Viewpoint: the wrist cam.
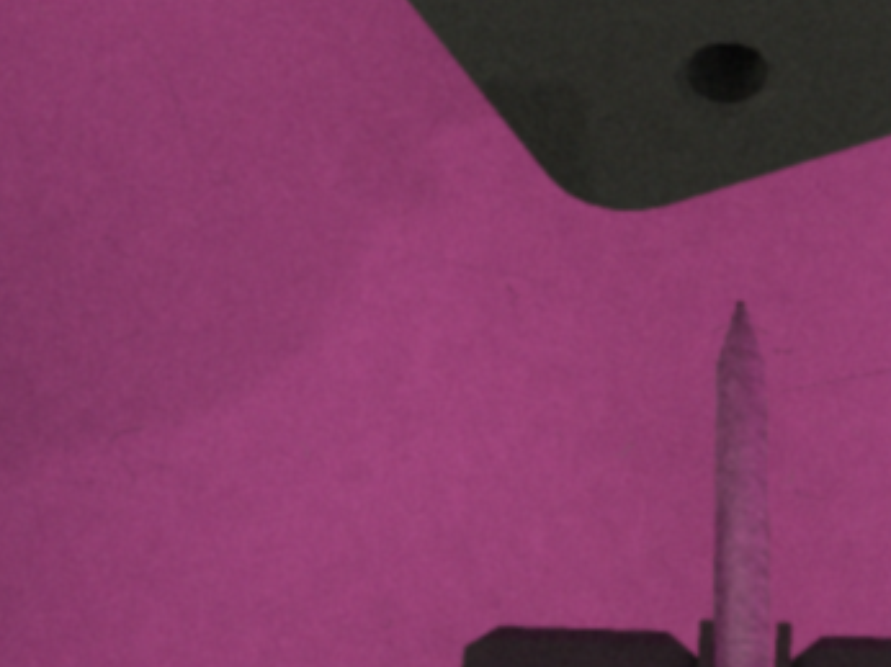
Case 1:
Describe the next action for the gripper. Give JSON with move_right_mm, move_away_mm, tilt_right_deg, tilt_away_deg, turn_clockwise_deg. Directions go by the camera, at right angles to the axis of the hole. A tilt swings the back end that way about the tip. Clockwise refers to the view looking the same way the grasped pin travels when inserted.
{"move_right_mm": -1.2, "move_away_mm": 0.5, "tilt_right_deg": -1, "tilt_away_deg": -6, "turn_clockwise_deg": 0}
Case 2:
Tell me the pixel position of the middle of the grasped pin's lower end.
(740, 302)
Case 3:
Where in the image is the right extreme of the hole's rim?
(768, 80)
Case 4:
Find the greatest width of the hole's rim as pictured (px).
82
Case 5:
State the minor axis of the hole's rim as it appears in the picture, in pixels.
61
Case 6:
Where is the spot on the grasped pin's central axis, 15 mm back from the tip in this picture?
(741, 506)
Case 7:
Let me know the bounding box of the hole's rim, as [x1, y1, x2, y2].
[686, 49, 768, 110]
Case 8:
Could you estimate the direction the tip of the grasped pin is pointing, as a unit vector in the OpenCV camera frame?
[0.02, -0.89, 0.45]
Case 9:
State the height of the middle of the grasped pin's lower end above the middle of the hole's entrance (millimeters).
21
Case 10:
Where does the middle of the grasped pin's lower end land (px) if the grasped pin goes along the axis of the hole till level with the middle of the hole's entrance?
(743, 75)
